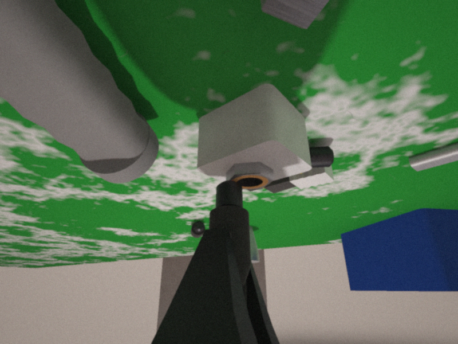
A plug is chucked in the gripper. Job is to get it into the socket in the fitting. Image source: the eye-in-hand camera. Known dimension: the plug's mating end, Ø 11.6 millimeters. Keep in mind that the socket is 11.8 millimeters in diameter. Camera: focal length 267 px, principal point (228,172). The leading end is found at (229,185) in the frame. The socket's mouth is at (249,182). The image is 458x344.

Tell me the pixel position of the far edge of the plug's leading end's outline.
(229,189)
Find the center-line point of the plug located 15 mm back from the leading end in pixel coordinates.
(229,216)
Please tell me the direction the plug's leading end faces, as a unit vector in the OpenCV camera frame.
[0.00, -0.84, 0.55]
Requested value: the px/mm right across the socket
2.2
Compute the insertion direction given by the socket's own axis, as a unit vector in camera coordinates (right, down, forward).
[-0.01, -0.92, 0.40]
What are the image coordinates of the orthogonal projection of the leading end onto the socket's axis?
(249,185)
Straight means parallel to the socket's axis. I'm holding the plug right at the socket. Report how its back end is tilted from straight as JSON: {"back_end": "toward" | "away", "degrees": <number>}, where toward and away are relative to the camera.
{"back_end": "toward", "degrees": 10}
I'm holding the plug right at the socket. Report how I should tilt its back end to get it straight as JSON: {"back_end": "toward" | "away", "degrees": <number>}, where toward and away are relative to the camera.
{"back_end": "away", "degrees": 10}
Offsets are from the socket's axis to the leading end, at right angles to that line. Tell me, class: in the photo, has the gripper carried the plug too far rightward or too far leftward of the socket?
It has carried it too far leftward.
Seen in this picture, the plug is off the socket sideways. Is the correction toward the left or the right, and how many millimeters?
Toward the right, 9.1 mm
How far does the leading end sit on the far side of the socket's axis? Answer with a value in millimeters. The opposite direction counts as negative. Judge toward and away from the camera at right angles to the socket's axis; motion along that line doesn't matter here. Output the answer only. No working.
-0.9
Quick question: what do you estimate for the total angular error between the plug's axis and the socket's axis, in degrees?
10
